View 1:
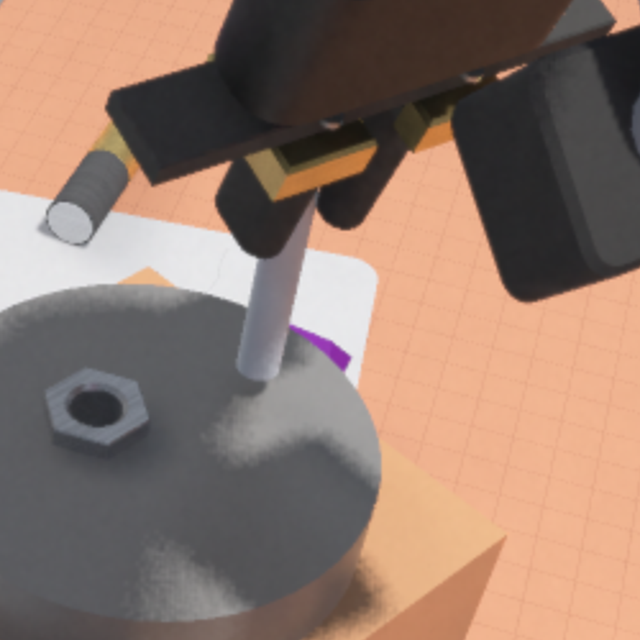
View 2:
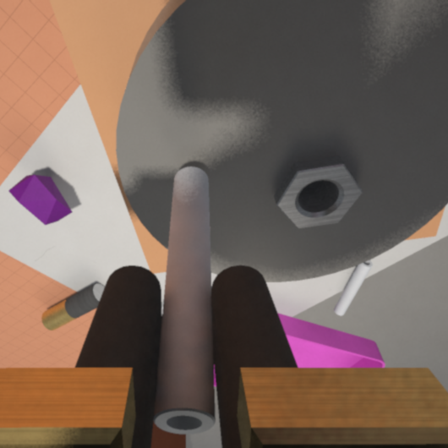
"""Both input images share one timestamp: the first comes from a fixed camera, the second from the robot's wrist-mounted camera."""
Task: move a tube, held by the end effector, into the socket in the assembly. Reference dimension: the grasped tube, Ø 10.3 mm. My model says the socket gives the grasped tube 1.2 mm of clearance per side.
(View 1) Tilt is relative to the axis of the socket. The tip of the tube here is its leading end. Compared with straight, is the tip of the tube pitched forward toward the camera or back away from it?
The tip is pitched forward toward the camera.

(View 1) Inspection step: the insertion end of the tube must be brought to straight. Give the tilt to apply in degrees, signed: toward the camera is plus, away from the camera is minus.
-2°

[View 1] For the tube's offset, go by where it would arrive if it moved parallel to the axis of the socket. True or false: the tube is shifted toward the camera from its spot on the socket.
False

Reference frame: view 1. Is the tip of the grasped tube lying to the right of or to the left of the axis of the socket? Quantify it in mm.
36.6 mm right

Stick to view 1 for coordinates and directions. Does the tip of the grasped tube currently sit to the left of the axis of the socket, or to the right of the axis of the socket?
Right
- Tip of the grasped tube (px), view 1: [257, 366]
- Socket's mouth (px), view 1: [96, 404]
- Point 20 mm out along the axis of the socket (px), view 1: [103, 341]
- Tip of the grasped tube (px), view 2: [191, 181]
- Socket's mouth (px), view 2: [319, 199]
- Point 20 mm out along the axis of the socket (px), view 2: [338, 242]
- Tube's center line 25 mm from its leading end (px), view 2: [189, 238]
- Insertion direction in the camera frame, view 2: [0.00, -0.65, 0.76]
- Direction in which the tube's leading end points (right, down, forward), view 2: [0.03, -0.67, 0.74]
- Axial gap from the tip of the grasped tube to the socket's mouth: 1.5 mm
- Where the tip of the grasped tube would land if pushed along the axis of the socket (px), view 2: [191, 178]
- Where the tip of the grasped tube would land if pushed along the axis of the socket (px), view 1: [256, 371]
